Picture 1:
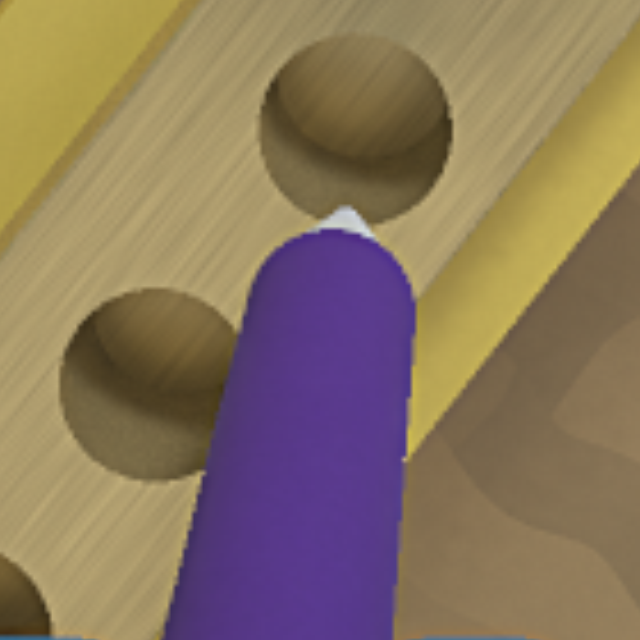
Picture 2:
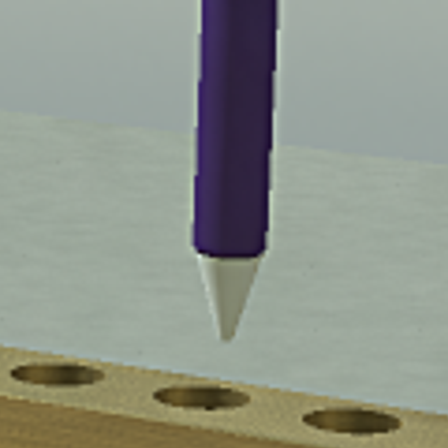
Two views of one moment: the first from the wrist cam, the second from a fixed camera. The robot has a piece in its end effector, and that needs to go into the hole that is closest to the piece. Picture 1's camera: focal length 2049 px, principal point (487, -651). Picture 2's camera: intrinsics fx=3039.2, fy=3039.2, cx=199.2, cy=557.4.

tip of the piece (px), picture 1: (346, 221)
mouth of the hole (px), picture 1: (355, 130)
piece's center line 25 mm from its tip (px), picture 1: (322, 368)
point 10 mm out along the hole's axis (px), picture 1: (347, 175)
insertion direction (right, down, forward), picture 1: [0.00, 0.00, 1.00]
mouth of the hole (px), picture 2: (202, 397)
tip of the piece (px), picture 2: (225, 340)
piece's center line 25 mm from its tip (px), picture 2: (231, 199)
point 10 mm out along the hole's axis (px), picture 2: (204, 342)
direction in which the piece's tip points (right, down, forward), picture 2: [-0.04, 0.96, 0.29]
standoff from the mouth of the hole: 10.3 mm
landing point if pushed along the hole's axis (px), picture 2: (223, 397)
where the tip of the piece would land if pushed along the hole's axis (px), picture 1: (353, 172)

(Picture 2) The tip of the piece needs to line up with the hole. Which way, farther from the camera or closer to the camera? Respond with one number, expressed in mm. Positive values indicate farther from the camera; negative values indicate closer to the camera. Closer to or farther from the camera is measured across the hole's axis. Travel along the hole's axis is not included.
-0.7

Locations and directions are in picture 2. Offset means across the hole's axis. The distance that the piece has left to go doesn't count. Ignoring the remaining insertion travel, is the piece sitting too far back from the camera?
Yes.

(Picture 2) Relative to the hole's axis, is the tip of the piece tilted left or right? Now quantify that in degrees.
0°

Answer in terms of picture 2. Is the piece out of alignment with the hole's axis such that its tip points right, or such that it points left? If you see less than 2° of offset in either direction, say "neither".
neither

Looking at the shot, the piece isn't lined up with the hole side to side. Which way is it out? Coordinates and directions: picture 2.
Right

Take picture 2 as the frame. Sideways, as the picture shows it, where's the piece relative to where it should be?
Too far right
